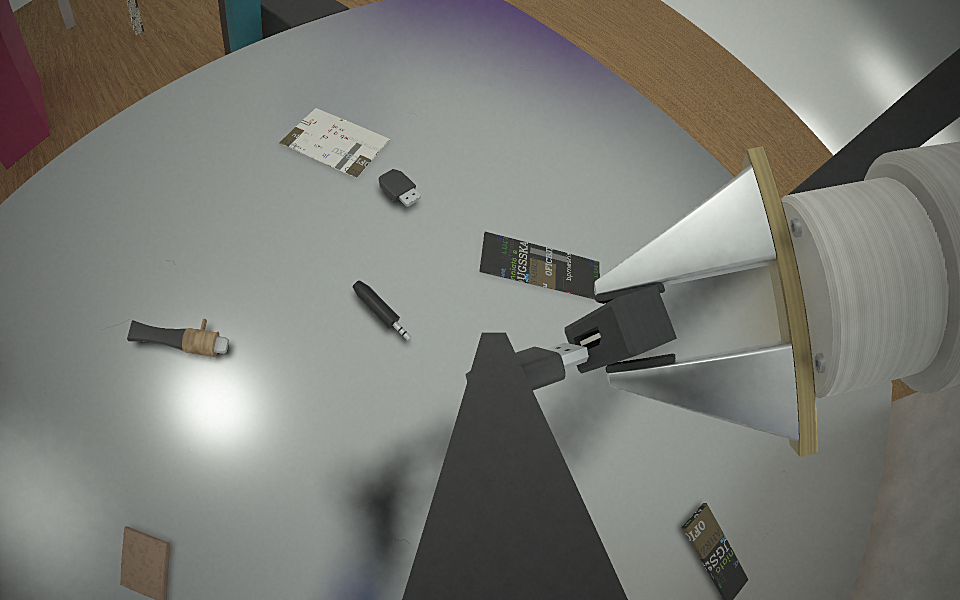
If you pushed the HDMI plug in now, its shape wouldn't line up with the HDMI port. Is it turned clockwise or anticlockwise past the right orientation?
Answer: It's turned clockwise past it.

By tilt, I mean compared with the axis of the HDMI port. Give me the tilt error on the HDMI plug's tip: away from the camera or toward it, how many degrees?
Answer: Toward the camera, 6°

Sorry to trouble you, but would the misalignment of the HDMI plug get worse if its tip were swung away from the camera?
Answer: No

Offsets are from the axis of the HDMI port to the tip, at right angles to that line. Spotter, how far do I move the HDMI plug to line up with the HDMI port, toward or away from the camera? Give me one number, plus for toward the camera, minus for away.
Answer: +4 mm

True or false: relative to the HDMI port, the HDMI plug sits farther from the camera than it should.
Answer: True

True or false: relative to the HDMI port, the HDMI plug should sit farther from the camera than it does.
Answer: False

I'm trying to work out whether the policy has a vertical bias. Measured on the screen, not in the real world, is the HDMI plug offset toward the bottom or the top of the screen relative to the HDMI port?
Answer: Bottom
